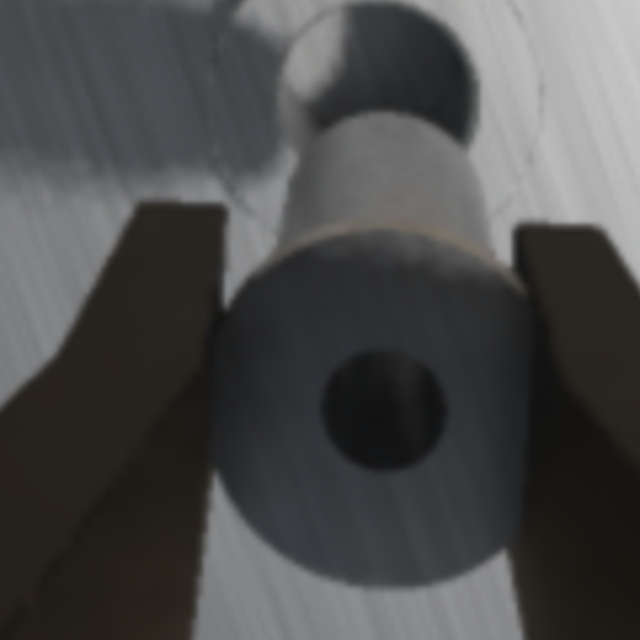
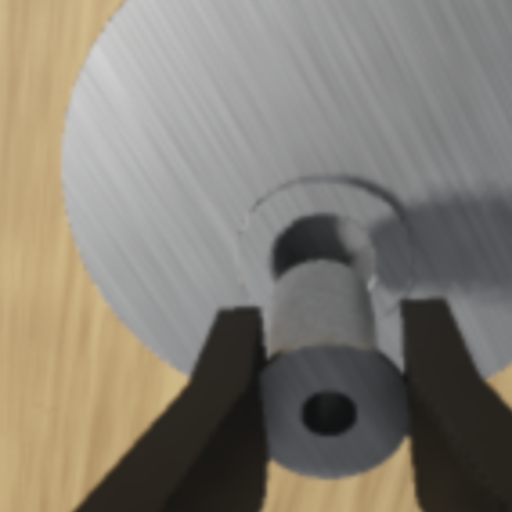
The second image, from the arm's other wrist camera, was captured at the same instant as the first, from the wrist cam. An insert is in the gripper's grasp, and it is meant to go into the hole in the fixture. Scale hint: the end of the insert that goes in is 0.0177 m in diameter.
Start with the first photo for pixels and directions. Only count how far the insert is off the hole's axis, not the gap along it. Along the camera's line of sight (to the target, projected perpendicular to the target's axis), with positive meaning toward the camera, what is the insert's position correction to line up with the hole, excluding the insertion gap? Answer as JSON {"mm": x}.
{"mm": 2.6}
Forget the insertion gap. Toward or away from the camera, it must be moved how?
Toward the camera
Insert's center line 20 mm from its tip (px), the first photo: [384, 329]
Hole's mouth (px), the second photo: [324, 262]
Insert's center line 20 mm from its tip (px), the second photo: [325, 372]
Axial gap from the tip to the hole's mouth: 20.3 mm
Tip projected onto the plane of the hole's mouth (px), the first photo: [375, 127]
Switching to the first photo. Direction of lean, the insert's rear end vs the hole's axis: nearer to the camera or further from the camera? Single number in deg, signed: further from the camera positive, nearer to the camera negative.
0
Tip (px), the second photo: [321, 305]
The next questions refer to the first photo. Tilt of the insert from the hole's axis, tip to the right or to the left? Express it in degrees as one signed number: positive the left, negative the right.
-3
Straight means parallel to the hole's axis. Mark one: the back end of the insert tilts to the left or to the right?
left
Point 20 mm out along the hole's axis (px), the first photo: [384, 181]
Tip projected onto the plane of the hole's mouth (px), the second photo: [322, 250]
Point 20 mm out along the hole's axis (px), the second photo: [323, 317]
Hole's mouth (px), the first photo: [375, 102]
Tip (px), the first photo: [385, 212]
